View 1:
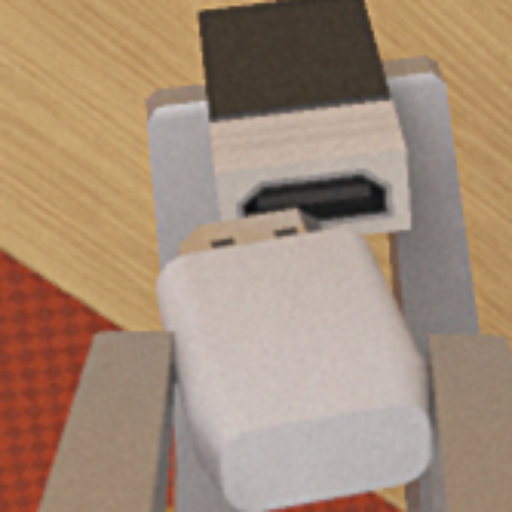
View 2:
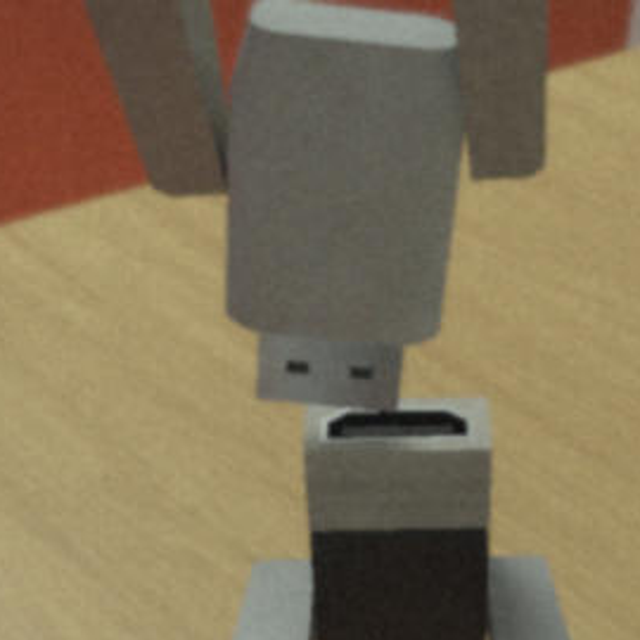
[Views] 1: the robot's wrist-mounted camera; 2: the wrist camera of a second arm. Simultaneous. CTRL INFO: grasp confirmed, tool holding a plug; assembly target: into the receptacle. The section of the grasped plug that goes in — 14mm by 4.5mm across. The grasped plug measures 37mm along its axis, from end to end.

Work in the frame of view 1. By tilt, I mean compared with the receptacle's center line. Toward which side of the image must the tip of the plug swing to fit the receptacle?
Right

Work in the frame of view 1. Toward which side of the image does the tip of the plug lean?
Left

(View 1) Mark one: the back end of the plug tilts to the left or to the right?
right

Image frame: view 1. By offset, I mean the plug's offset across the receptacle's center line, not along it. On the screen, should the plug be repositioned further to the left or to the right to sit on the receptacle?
It should be repositioned further to the right.

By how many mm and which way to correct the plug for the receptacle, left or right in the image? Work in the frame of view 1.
6.9 mm right
